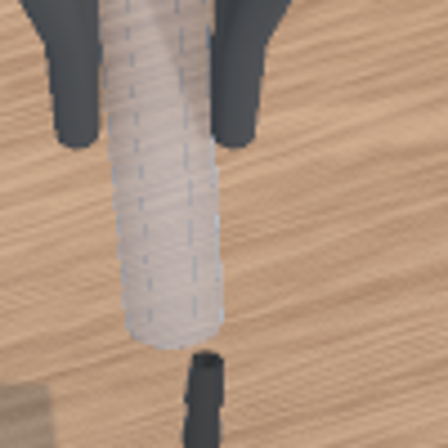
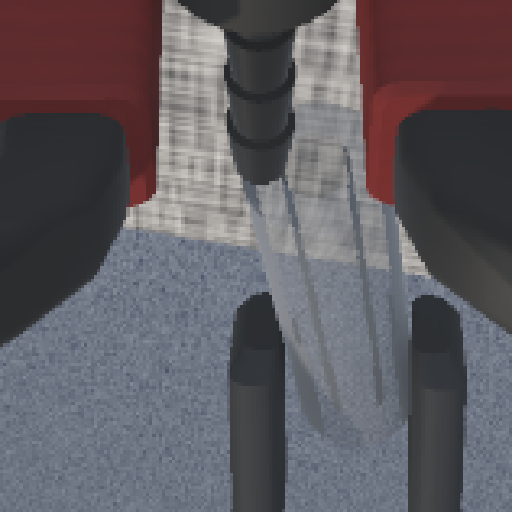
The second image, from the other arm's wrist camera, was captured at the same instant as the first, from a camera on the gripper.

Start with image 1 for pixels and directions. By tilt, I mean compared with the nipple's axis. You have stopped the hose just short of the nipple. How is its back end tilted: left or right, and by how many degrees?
Left, 6°
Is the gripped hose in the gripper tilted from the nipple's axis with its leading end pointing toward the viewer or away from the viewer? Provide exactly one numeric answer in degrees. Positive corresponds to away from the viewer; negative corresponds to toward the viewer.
-2
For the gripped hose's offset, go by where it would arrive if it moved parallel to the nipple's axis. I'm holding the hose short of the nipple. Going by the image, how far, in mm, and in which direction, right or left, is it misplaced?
3.6 mm, left
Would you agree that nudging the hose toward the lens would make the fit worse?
No
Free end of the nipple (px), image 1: (207, 360)
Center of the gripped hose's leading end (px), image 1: (174, 322)
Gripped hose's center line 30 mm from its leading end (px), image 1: (155, 49)
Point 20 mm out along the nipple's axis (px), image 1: (220, 193)
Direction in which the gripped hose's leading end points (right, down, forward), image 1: [0.08, 0.81, 0.58]
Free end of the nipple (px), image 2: (260, 162)
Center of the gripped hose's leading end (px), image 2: (315, 165)
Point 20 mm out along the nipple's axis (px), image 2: (262, 297)
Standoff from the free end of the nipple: 3.3 mm
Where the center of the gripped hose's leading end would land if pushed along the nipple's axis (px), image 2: (316, 139)
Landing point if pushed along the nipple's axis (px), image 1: (172, 348)
